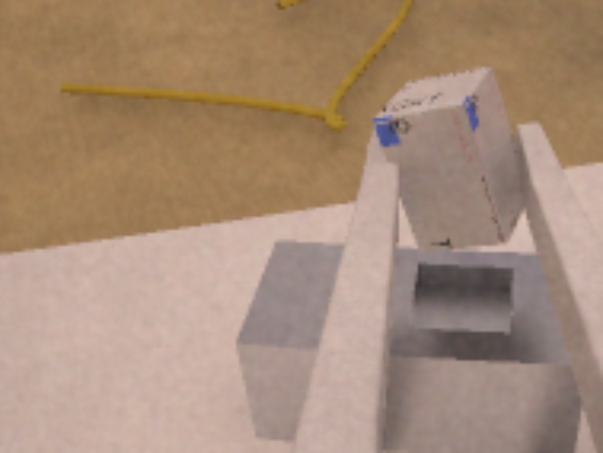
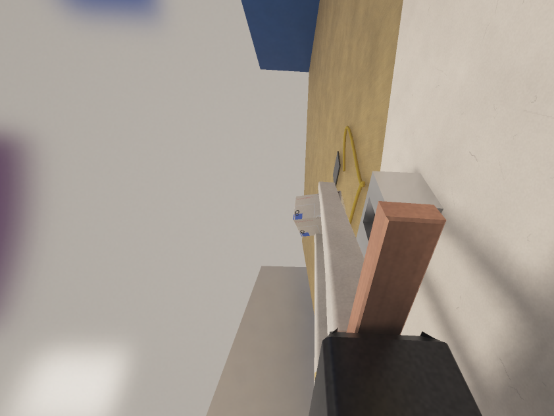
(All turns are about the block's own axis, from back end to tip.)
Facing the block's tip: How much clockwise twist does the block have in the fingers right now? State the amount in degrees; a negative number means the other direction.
-22

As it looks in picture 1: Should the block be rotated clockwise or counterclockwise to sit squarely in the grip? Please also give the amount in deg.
22° counterclockwise
